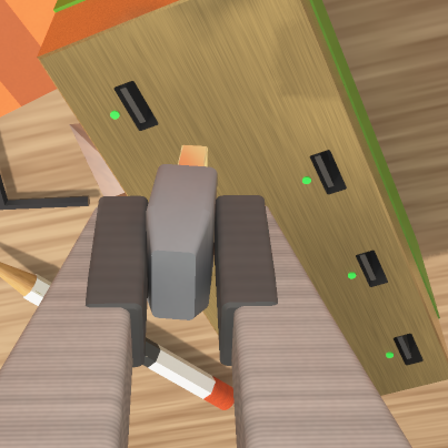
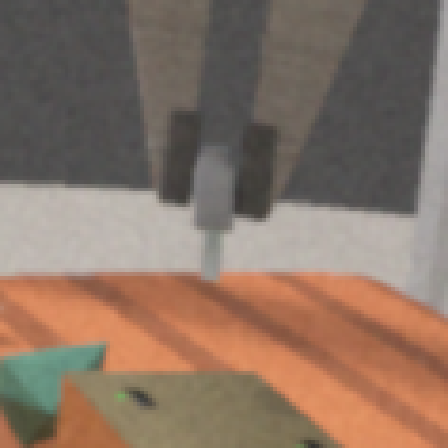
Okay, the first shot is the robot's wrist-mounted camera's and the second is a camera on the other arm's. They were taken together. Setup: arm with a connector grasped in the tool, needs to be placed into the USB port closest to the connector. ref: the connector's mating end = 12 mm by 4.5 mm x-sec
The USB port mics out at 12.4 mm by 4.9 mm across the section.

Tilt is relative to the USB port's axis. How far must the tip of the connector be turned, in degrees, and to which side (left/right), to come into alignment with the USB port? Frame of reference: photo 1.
4 degrees, left

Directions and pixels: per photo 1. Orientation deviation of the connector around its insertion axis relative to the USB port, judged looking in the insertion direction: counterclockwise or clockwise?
clockwise

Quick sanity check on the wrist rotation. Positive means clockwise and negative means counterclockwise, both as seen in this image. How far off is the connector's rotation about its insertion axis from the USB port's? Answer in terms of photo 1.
25°

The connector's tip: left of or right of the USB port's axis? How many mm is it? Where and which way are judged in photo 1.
13 mm right

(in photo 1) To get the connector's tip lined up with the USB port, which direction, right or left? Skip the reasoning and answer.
Left

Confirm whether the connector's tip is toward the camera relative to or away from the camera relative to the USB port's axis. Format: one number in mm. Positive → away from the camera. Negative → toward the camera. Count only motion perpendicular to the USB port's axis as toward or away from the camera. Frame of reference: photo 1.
-8

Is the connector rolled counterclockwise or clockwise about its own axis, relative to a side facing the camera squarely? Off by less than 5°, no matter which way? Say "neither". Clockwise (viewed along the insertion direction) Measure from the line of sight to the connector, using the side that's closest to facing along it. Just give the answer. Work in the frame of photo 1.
Counterclockwise

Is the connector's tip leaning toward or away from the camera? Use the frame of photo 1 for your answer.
It's leaning away from the camera.
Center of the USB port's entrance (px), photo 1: x=136, y=106
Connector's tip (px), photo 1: x=194, y=174
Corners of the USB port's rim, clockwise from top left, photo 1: x=112, y=87, x=133, y=80, x=159, y=124, x=139, y=131
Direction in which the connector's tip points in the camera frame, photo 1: [0.08, -0.46, 0.89]
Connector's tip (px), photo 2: x=210, y=276
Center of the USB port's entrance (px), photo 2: x=140, y=397
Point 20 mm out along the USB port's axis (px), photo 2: x=149, y=318
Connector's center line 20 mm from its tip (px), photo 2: x=214, y=192
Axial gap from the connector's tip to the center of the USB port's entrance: 30 mm
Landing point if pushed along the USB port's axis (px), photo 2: x=196, y=397
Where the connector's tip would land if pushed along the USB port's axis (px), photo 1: x=199, y=83
